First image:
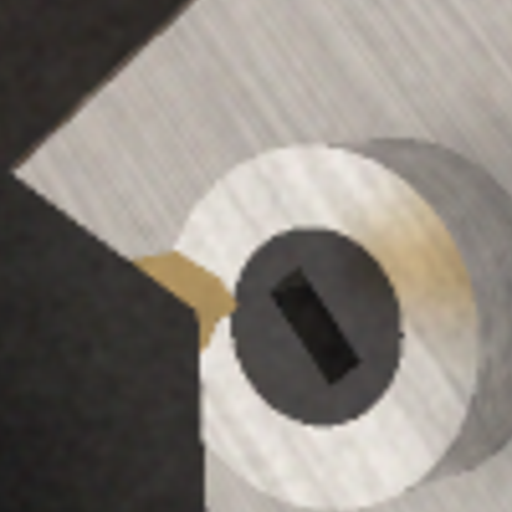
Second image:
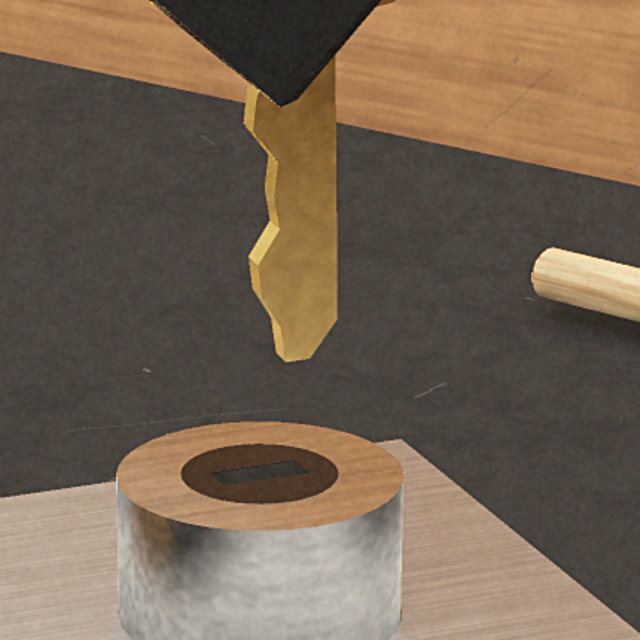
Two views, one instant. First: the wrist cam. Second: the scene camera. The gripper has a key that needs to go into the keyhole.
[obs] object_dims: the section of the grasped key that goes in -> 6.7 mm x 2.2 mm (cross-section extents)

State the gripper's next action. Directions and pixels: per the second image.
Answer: Tilt the key's back end 2.4° away from the viewer, pivoting on its tip. Twist it 2.9° anticlockwise, as seen from its back end. Move the key 3 mm to the left and 1 mm toward the viewer. Then slide it straight in.
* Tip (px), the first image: [217, 303]
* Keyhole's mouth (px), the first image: [314, 326]
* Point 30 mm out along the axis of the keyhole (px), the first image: [47, 386]
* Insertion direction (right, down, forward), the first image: [0.55, 0.09, 0.83]
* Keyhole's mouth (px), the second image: [259, 473]
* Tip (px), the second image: [292, 355]
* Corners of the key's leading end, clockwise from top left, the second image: [276, 352], [300, 348], [309, 358], [285, 362]
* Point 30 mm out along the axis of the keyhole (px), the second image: [259, 109]
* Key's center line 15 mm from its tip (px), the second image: [290, 174]
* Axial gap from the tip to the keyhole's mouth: 10 mm
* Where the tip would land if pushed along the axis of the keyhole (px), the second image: [292, 470]
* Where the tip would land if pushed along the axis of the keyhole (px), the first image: [294, 288]
